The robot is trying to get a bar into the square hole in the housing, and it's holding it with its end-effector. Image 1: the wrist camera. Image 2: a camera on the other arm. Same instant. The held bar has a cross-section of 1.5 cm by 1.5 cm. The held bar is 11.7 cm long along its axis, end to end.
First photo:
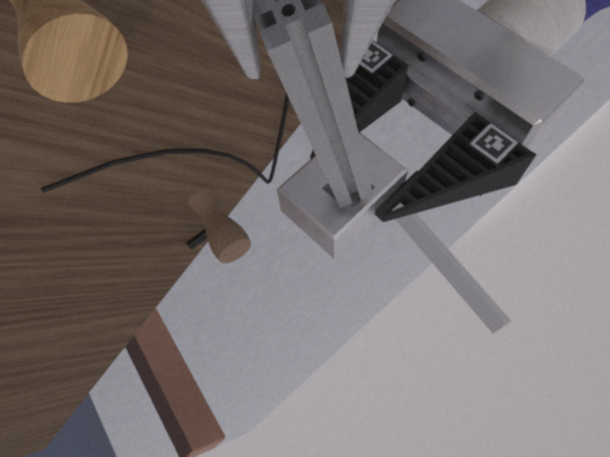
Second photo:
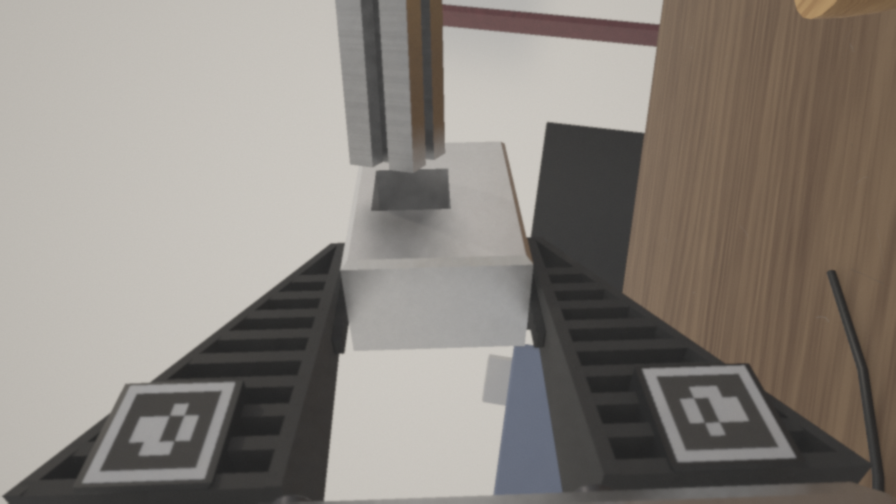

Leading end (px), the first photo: (350, 186)
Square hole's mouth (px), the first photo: (348, 187)
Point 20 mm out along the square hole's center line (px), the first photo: (349, 164)
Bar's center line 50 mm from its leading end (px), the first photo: (333, 137)
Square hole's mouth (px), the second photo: (411, 188)
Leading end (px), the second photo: (398, 158)
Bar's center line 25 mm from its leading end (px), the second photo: (392, 35)
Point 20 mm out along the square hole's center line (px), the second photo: (406, 102)
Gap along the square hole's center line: 7 mm
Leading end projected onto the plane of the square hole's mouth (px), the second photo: (400, 185)
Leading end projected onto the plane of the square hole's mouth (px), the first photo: (349, 193)
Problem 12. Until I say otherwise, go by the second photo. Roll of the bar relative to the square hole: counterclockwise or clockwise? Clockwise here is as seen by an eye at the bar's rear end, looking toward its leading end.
Clockwise
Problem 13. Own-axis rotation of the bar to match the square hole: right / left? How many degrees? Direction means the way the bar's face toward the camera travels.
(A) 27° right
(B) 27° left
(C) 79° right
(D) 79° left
A
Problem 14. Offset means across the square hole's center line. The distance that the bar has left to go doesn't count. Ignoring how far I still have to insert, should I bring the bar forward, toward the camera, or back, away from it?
I should bring it forward.
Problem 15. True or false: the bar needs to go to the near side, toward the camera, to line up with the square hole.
True
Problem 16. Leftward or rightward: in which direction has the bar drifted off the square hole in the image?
Leftward
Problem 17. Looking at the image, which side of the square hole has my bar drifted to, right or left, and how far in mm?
Left, 2 mm
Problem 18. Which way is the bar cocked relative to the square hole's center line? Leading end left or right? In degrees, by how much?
Left, 1°
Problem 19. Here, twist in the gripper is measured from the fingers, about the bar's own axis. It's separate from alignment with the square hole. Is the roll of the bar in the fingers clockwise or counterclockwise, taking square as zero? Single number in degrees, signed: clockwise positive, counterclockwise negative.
-18
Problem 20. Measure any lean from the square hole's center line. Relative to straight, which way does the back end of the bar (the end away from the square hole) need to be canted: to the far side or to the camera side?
Camera side
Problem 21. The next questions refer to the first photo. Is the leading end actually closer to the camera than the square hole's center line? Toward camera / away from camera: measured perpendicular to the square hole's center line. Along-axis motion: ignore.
Yes
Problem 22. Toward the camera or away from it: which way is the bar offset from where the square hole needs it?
Toward
